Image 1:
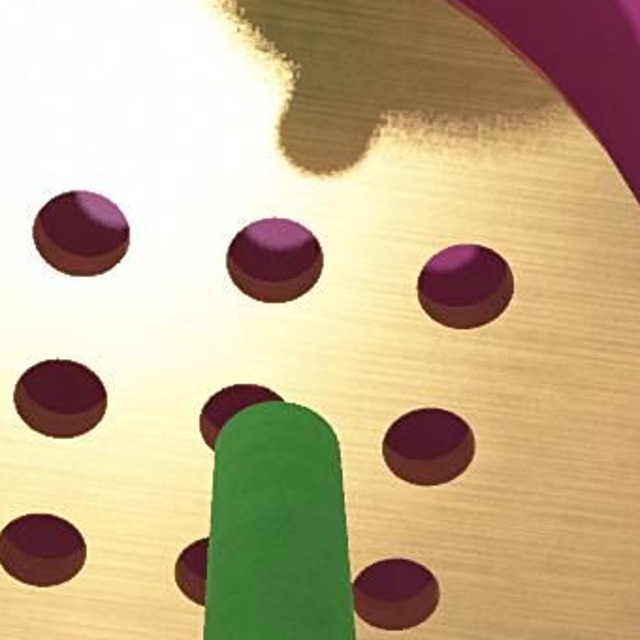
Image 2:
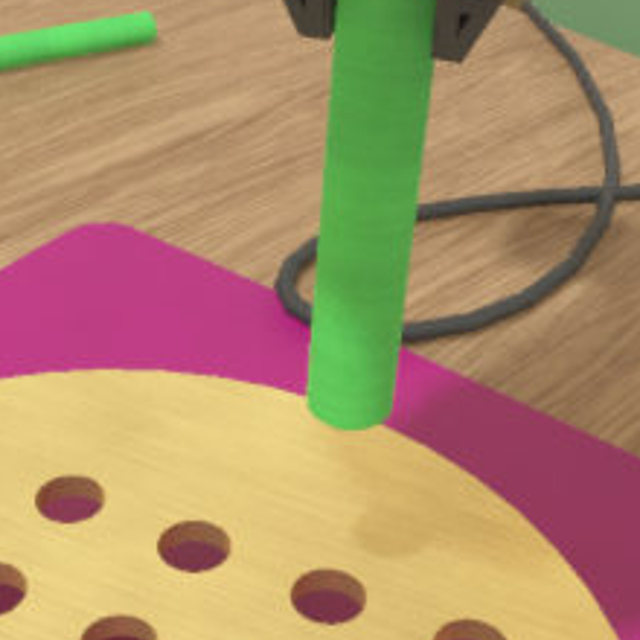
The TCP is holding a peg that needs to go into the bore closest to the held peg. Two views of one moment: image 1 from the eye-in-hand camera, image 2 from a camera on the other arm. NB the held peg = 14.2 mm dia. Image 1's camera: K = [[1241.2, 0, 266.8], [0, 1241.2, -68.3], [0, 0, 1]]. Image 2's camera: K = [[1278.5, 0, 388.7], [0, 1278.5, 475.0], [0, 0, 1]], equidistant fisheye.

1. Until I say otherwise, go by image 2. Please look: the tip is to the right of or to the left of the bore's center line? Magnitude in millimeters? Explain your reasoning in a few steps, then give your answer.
Tip at (349, 407), bore at (328, 596)
Gap along the axis ≈ 43.1 mm
Pushed straight in, it lands at (331, 588)
Its miss has a component of 2.5 px right
Scale that way ≈ 5.33 px/mm
Offset = 2.5 / 5.33 = 0.5 mm
=> Right, 0.5 mm
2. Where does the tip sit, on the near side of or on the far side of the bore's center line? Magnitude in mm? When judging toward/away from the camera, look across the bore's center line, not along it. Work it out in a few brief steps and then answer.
Image 2: tip at (349, 407), bore at (328, 596)
Image 1: tip at (277, 448), bore at (274, 260)
Let g be the gap along the axis, d the offset away from image 2's camera, and s the offset to the right in image 2
s ≈ 0.5 mm
In image 2 it looks 31.3 mm out along the axis: 0.69 g + 0.73 d = 31.3
In image 1 it looks 20.5 mm out along the axis: 0.52 g - 0.84 d - 0.16 s = 20.5
Solving: g = 43.1 mm, d = 2.2 mm
=> Far side, 2.2 mm
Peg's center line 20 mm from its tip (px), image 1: (278, 588)
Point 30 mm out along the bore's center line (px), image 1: (276, 391)
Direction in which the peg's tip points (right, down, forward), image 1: [0.00, -0.28, 0.96]
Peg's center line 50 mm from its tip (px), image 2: (376, 135)
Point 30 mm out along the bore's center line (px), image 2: (339, 475)
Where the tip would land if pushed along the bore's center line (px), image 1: (275, 247)
